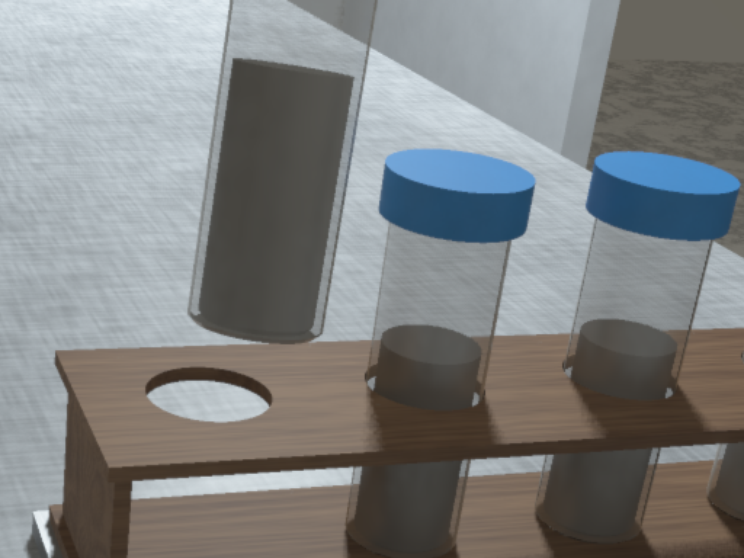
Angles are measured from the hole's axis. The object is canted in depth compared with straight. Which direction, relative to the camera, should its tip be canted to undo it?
Away from the camera

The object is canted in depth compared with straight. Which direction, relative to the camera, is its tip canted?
Toward the camera

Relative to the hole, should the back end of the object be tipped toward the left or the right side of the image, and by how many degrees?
Toward the left side, 3 degrees

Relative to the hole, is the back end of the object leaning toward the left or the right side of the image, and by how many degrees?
Toward the right side, 3 degrees

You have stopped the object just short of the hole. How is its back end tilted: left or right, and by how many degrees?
Right, 3°

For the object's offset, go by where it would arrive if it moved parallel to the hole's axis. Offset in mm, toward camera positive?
17.9 mm

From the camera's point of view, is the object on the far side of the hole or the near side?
The near side

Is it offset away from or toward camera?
Toward

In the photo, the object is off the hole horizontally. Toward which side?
The right side

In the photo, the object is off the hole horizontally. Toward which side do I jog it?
The left side

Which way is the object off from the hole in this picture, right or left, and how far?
Right, 6.6 mm
